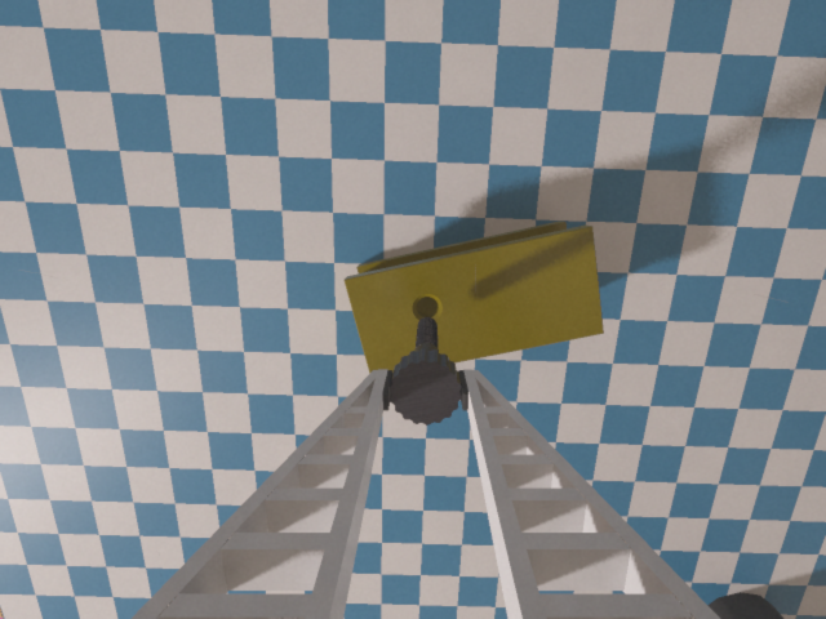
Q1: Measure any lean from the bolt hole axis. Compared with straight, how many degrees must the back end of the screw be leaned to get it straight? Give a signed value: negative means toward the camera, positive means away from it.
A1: -2°
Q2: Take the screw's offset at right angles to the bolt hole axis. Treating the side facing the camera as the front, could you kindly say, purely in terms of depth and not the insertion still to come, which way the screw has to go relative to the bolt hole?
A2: Toward the front
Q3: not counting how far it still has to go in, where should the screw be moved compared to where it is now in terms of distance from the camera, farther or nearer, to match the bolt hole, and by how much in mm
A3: nearer, 4 mm
